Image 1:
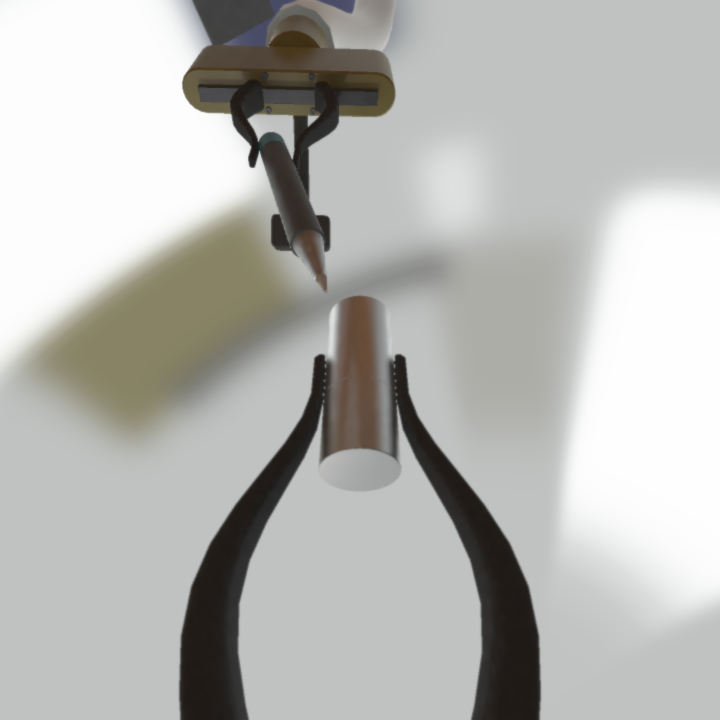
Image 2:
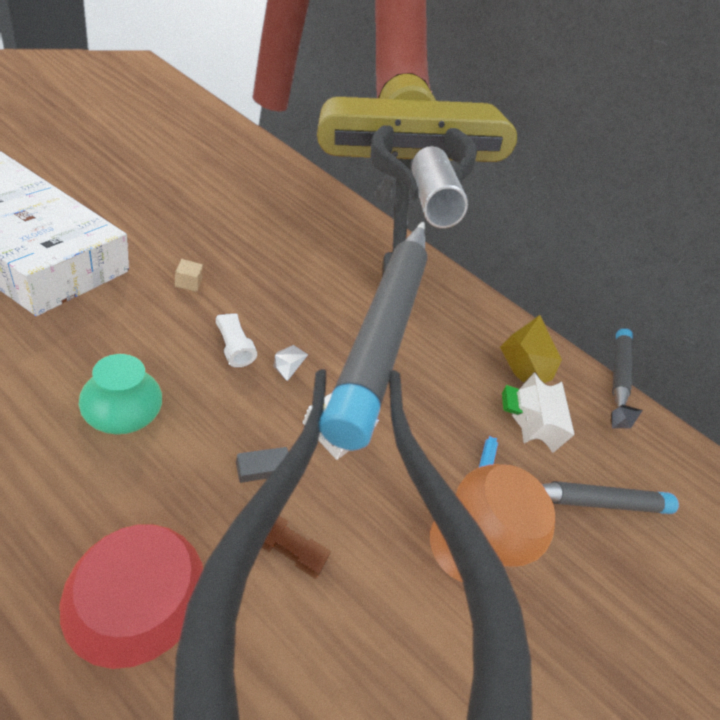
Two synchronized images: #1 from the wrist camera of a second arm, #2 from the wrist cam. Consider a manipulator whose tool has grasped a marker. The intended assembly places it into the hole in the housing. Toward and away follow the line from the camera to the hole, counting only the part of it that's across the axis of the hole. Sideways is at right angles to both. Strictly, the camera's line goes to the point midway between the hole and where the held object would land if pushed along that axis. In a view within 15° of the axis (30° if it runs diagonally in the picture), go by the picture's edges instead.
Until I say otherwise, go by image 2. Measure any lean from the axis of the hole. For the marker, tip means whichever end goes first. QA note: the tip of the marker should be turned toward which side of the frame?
Left
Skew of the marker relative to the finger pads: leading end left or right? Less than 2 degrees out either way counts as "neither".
right
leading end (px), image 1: (325, 291)
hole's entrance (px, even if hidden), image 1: (359, 319)
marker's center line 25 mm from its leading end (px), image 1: (313, 257)
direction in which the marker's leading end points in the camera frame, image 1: [0.28, 0.71, -0.65]
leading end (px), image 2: (422, 223)
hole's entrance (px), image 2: (445, 207)
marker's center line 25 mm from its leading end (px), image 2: (414, 245)
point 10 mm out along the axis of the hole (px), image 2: (448, 215)
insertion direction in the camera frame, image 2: [-0.01, -0.66, 0.75]
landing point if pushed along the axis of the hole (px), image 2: (419, 213)
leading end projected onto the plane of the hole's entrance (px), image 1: (324, 312)
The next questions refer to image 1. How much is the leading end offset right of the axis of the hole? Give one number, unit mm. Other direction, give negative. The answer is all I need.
-14
